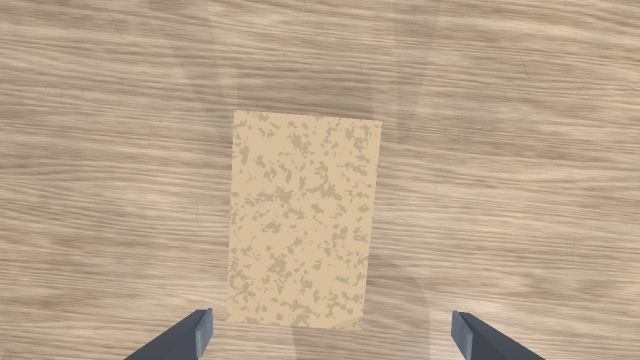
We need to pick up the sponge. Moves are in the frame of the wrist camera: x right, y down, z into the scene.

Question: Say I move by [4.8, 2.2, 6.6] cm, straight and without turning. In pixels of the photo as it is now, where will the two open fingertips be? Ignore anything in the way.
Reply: [339, 317] and [499, 318]

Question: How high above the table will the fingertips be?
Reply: 1.9 cm

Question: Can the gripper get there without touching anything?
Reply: No
